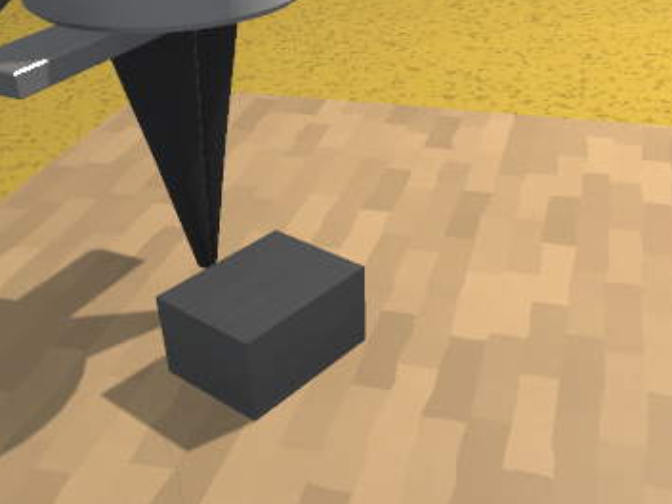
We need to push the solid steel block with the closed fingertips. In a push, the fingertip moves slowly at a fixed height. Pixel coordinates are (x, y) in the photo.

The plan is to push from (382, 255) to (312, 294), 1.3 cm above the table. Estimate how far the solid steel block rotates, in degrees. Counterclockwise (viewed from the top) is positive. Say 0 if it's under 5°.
0
